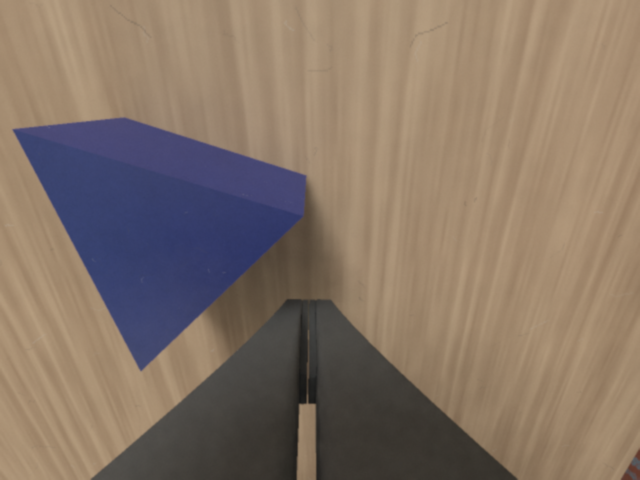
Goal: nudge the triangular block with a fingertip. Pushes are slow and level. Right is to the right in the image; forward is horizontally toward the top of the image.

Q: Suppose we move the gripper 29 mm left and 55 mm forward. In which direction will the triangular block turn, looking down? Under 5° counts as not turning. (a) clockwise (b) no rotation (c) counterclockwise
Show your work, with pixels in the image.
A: The push goes from [308, 311] to [192, 134].
In the image, it goes mostly up.
The center of mass is at [187, 222]. Projected to the push's height, it's at [194, 215].
The push's line passes right of the center of mass.
Pushing up, right of the center of mass, turns it counterclockwise.
Answer: c

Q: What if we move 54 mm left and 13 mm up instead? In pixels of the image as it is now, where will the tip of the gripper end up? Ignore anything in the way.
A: [118, 342]

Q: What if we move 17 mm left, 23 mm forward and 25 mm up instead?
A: [229, 295]
